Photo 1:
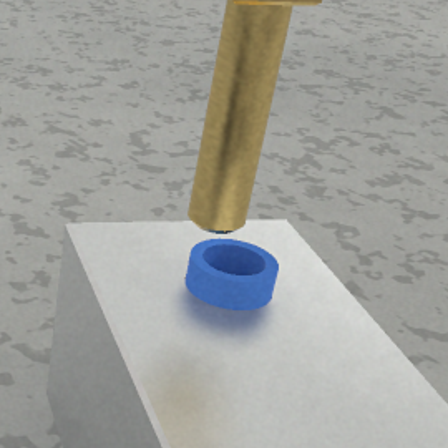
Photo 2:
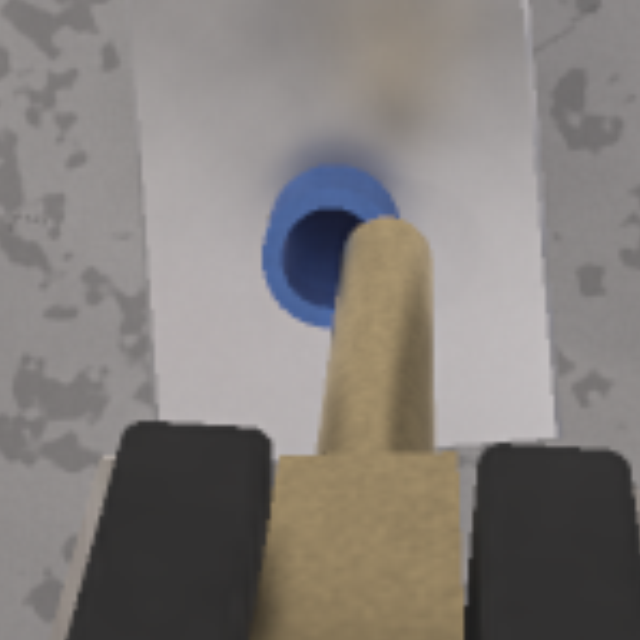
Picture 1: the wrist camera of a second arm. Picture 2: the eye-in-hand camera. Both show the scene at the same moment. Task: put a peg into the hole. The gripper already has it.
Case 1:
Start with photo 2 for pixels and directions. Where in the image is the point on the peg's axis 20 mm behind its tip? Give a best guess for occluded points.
[376, 433]
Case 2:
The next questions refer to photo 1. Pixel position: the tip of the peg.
[215, 223]
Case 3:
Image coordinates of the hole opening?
[234, 259]
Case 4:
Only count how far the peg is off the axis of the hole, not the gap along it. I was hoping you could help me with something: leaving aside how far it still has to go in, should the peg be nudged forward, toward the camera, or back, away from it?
back
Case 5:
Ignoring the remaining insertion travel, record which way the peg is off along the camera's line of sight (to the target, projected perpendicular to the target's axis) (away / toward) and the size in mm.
Toward, 5.3 mm
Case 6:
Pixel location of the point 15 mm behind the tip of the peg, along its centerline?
[238, 109]
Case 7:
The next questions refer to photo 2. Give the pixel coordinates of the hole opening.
[330, 258]
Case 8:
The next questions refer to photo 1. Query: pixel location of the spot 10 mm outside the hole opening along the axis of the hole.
[249, 191]
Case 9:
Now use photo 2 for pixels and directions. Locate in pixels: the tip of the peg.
[387, 258]
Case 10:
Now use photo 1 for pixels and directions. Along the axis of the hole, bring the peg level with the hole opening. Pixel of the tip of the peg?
[205, 273]
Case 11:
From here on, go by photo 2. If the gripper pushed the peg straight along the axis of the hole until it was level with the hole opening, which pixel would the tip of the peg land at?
[390, 211]
